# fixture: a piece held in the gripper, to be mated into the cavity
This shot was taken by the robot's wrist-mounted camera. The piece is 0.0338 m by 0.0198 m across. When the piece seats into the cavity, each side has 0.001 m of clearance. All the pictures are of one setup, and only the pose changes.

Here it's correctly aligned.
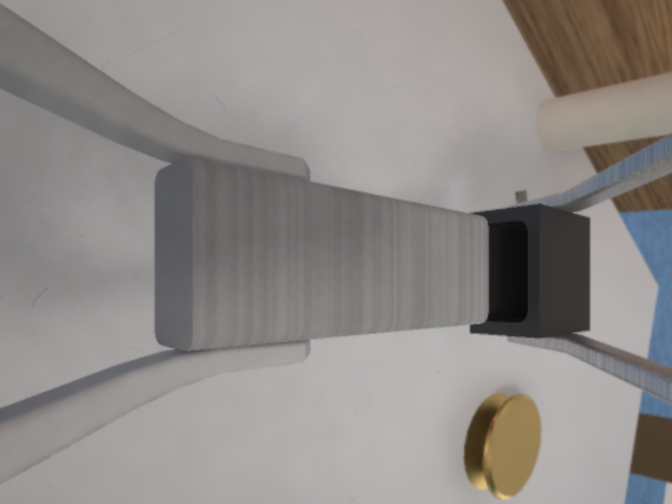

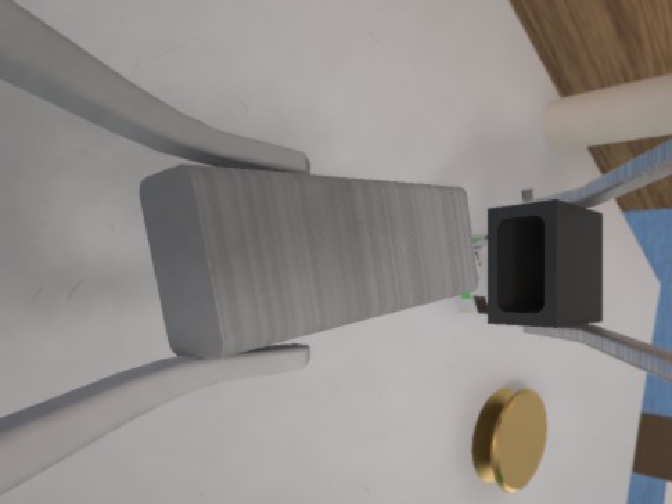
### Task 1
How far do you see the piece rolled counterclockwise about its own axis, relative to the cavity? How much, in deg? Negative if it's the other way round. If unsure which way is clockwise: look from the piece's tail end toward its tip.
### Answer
2.6

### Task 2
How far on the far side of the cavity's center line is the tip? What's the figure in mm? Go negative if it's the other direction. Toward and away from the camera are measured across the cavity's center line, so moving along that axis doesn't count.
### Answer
7.6
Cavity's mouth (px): (520, 264)

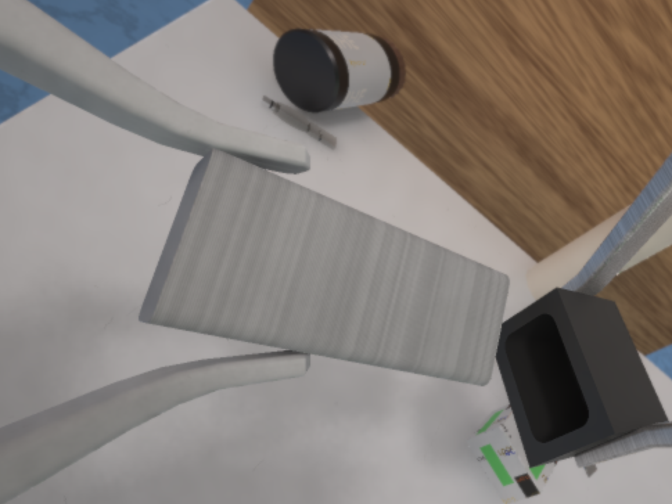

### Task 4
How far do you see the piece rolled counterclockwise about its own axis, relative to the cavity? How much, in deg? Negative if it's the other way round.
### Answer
-29.6

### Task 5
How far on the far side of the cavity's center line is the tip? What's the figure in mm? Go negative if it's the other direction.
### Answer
14.7
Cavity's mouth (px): (543, 376)

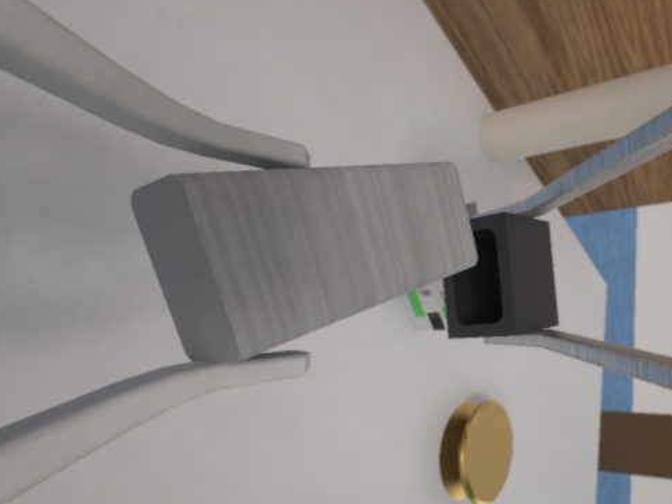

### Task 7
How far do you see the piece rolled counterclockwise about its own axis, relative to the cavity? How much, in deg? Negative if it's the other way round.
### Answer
-0.1

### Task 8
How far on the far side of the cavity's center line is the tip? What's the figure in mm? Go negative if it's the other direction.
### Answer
-3.4
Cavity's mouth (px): (475, 277)

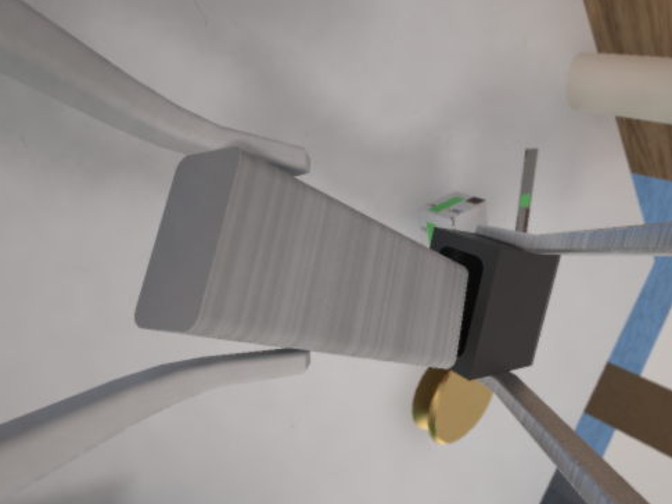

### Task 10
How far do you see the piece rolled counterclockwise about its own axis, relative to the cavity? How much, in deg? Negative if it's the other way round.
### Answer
17.0

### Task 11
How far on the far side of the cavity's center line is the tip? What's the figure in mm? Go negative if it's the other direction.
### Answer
-0.5
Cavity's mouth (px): (451, 301)

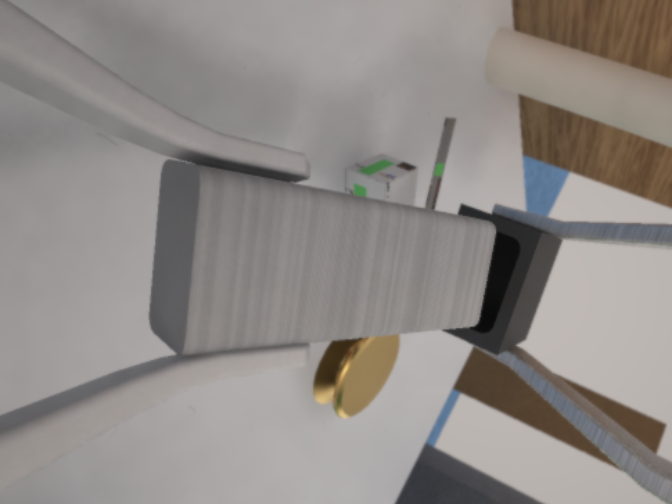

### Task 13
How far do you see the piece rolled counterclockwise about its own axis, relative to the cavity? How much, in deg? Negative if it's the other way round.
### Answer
7.4

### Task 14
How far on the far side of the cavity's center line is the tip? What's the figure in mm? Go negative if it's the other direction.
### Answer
-0.8
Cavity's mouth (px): (479, 278)

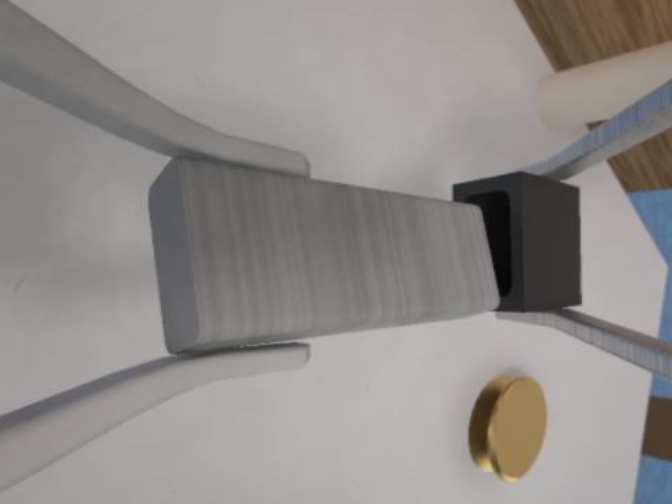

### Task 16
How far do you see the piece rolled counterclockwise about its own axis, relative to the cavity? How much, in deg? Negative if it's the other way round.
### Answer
13.5

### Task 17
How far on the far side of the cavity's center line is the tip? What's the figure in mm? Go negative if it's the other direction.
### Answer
-2.8
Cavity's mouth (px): (486, 245)

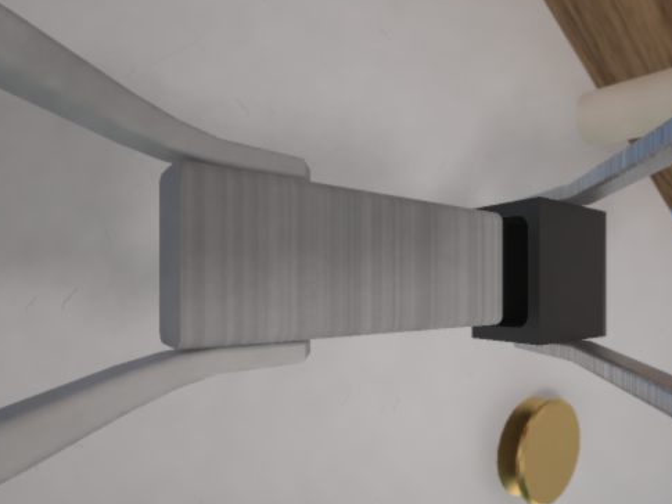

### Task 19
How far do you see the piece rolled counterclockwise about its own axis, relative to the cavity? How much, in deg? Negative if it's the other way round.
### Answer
0.0

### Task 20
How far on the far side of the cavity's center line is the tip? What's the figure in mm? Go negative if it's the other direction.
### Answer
0.0
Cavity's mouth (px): (503, 272)
